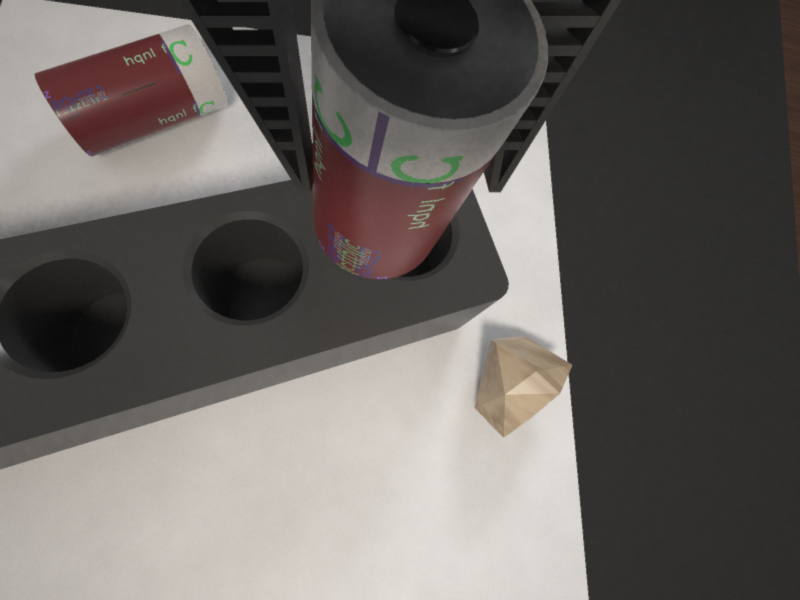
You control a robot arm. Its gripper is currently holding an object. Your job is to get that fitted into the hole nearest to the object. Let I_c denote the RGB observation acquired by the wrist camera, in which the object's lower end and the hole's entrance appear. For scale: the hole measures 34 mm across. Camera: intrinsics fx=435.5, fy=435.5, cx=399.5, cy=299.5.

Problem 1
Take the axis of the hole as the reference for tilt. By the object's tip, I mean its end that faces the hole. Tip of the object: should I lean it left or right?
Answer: Right.
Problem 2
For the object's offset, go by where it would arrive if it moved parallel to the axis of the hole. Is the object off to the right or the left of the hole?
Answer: It's off to the left.
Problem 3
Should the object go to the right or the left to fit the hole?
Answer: It should go to the right.
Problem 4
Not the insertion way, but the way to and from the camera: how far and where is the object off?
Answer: 14.7 mm too close to the camera
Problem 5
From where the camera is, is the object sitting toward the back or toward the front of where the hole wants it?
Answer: front
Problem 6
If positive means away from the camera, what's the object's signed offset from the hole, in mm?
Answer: -14.7 mm
